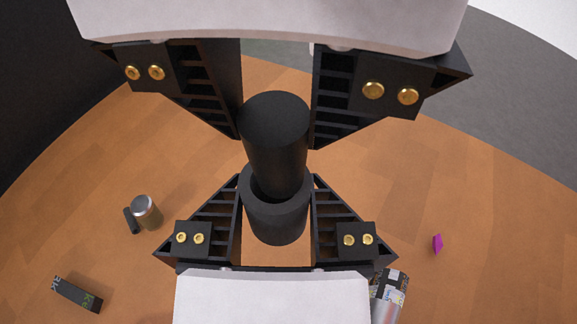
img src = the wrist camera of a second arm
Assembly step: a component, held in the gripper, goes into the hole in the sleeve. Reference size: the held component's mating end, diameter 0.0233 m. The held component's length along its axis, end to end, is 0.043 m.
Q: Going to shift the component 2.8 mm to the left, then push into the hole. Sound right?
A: Not yet. Swing the component's tail end 2° to the right and 4° further from the camera, pivoting on its tip. Then make that move, and slide it straight in.
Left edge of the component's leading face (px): [257, 179]
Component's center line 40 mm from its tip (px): [273, 122]
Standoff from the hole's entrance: 2.4 mm
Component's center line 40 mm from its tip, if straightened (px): [278, 116]
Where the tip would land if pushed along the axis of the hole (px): [280, 180]
